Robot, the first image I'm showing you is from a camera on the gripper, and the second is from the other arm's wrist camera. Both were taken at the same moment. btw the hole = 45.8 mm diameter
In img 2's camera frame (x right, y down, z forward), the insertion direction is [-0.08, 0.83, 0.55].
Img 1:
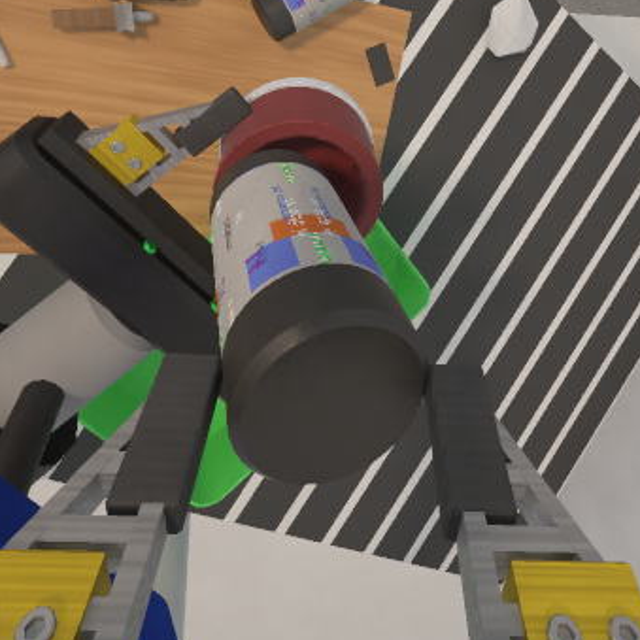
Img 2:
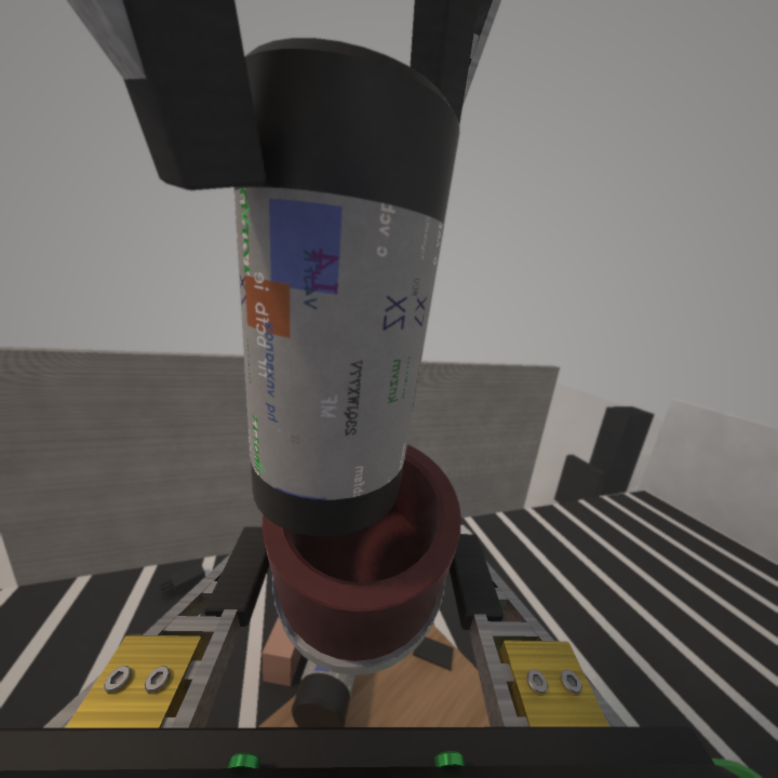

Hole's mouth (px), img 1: [299, 199]
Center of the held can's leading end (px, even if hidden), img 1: [271, 203]
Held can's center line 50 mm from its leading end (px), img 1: [303, 300]
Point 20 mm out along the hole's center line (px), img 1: [300, 233]
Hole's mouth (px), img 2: [365, 499]
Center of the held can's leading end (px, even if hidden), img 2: [329, 483]
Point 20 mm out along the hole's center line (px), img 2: [367, 452]
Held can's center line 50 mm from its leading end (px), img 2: [340, 293]
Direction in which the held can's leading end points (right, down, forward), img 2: [-0.12, 0.92, 0.38]
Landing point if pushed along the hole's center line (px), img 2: [330, 508]
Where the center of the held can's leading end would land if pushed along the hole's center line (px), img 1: [273, 185]

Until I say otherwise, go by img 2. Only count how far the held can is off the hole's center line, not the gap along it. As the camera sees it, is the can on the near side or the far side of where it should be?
the near side

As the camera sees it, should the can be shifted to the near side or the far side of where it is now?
the far side

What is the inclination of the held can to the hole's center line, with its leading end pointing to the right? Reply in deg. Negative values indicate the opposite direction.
-3.5

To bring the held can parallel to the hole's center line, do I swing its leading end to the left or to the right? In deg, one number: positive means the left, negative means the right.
-3.5

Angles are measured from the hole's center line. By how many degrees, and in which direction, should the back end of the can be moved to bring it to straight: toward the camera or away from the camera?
10.7°, toward the camera

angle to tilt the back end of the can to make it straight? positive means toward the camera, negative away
+10.7°

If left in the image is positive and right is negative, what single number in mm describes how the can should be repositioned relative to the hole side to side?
-10.3 mm

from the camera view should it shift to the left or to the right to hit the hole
to the right
